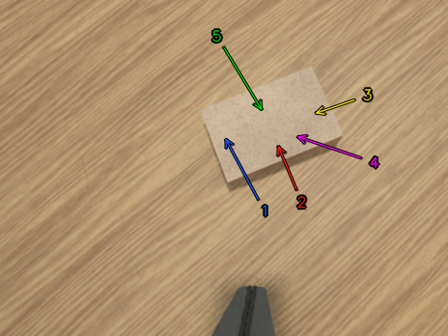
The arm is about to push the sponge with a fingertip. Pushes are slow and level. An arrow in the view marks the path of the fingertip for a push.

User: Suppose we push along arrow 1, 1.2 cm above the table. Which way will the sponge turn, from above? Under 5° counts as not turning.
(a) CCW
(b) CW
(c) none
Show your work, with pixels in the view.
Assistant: The push goes from [258, 199] to [225, 139].
In the view, it goes mostly up.
The center of mass is at [271, 127].
The push's line passes left of the center of mass.
Pushing up, left of the center of mass, turns it clockwise.
Answer: b
